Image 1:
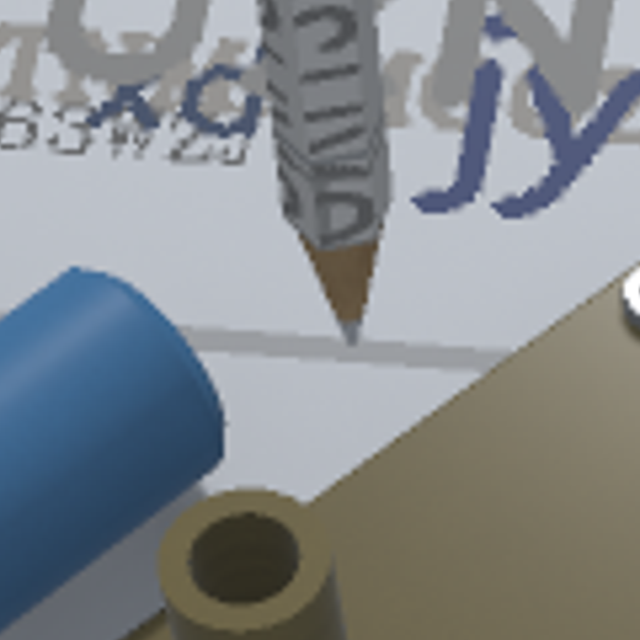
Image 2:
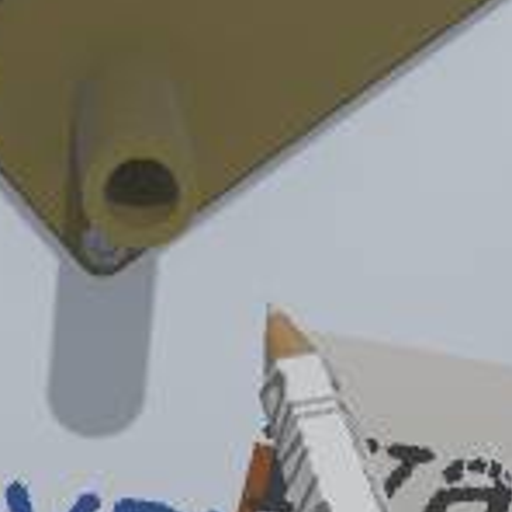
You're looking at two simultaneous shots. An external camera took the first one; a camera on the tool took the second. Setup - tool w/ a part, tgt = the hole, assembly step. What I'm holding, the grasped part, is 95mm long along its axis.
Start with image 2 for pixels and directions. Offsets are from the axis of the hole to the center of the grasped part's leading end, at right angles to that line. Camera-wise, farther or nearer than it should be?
Farther
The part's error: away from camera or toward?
Away from the camera.
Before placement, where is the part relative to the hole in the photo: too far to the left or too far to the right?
It's too far to the right.
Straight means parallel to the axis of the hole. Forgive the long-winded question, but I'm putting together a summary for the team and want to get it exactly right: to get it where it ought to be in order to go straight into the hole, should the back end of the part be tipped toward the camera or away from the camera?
Toward
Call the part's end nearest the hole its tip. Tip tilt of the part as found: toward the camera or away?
As found, the tip is tilted 4° toward the camera.
